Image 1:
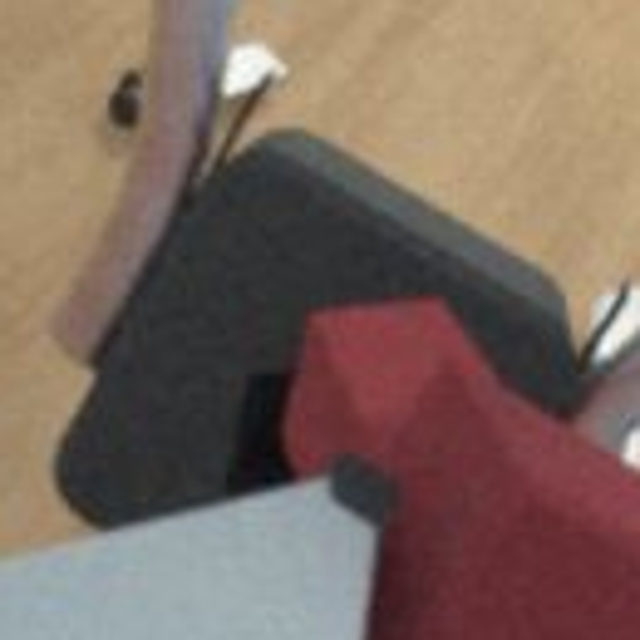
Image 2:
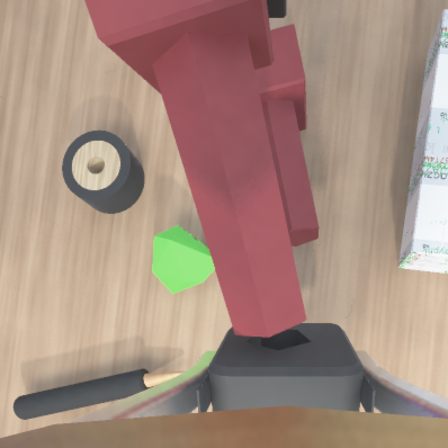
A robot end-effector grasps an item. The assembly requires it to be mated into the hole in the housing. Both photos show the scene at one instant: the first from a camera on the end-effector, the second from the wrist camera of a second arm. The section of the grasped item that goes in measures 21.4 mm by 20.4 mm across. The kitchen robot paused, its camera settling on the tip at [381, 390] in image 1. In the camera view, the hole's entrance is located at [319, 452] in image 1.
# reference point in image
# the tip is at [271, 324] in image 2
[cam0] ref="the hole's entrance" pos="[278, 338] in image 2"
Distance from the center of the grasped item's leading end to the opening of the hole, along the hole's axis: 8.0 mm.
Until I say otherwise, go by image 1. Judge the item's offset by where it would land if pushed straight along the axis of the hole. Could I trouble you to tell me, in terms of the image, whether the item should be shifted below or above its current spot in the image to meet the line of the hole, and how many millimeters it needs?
Below, 8.4 mm
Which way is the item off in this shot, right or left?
It's off to the right.
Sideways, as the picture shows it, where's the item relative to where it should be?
Too far right
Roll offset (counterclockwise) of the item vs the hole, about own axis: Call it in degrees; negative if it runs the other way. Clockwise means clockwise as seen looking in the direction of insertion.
-1
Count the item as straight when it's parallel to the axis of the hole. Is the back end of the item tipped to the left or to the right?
right
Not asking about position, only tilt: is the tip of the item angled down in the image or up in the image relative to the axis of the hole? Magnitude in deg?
Up, 6°
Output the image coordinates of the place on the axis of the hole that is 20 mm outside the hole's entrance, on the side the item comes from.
[303, 496]
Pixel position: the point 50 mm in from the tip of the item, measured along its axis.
[471, 558]
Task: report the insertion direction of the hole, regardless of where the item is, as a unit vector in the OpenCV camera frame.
[-0.02, -0.23, 0.97]
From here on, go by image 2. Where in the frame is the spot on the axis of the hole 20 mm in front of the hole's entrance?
[278, 278]
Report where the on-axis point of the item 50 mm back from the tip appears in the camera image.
[221, 131]
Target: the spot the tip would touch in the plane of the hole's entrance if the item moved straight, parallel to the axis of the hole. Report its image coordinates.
[271, 349]
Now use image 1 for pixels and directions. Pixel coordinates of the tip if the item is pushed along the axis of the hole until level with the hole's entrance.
[385, 376]
